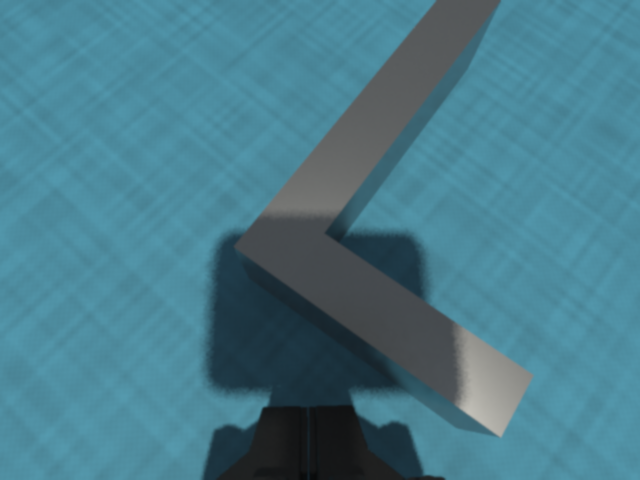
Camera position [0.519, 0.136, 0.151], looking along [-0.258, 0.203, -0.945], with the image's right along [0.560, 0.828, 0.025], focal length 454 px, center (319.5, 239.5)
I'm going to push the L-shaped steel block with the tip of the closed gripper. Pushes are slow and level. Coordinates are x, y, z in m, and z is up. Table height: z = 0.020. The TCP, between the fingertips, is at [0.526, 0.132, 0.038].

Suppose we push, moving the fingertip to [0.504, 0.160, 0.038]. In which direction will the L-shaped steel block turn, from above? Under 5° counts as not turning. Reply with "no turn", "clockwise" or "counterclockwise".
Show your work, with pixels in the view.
The push goes from [308, 430] to [354, 288].
In the view, it goes mostly up.
The center of mass is at [380, 201]. Projected to the push's height, it's at [382, 195].
The push's line passes through the center of mass.
Pushing up, through the center of mass, slides it with almost no turn.
Answer: no turn

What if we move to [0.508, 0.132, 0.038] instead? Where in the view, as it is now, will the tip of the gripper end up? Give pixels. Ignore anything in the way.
[266, 363]
